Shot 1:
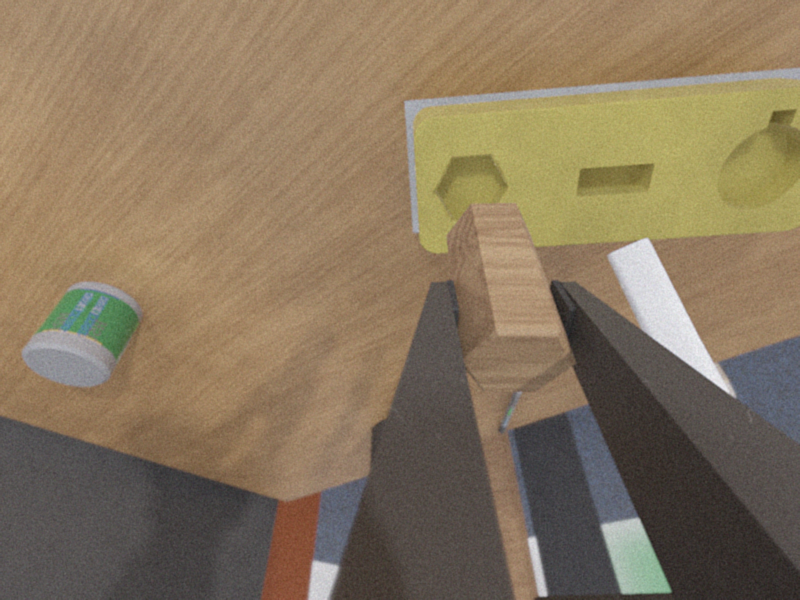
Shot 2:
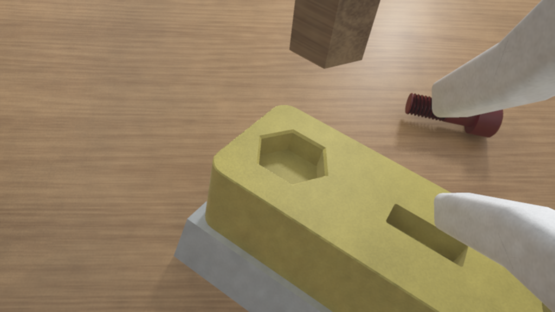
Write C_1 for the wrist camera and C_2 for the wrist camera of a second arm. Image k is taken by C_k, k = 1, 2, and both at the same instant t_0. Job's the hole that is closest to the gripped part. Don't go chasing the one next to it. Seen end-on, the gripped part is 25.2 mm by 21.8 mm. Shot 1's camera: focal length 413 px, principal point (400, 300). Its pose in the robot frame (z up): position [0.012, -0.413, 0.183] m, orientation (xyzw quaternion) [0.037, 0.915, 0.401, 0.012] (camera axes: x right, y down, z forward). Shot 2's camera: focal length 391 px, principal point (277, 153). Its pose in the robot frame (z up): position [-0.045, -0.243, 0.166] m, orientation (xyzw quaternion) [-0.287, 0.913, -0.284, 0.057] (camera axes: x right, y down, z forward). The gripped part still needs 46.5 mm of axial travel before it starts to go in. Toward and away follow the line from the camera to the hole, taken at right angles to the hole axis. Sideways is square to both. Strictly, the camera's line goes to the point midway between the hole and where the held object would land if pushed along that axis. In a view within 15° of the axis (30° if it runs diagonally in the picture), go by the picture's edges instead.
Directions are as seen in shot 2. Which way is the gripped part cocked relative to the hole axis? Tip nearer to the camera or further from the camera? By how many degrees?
12° further
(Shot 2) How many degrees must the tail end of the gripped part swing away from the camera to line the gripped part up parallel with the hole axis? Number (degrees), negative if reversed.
12
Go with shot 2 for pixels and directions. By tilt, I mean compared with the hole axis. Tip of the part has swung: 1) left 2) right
2
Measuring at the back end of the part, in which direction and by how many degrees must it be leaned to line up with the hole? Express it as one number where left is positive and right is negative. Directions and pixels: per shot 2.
-5°
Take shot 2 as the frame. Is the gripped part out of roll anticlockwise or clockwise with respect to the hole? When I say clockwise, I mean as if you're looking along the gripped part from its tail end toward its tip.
clockwise
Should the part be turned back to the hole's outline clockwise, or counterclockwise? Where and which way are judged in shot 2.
counterclockwise
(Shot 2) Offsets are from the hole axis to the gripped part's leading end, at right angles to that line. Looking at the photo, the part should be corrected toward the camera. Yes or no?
Yes
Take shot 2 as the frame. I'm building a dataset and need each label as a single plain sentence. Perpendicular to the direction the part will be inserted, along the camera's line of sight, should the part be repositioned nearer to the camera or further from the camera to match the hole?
It should be repositioned nearer to the camera.
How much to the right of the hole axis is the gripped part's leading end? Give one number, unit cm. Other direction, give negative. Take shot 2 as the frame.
-0.10
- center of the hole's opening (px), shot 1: (471, 190)
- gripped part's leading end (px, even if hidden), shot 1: (487, 233)
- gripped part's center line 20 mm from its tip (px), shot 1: (498, 277)
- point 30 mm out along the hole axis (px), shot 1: (483, 217)
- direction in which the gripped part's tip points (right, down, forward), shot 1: [0.02, -0.70, 0.72]
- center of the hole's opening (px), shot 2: (292, 155)
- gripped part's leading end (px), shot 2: (326, 44)
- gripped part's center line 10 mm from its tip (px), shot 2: (331, 16)
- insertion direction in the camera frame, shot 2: [-0.21, 0.71, 0.67]
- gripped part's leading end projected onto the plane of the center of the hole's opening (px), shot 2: (291, 151)
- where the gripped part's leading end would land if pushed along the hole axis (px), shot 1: (468, 188)
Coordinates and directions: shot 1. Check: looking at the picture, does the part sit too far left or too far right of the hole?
Too far left
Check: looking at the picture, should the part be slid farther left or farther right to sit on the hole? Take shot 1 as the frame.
Farther right
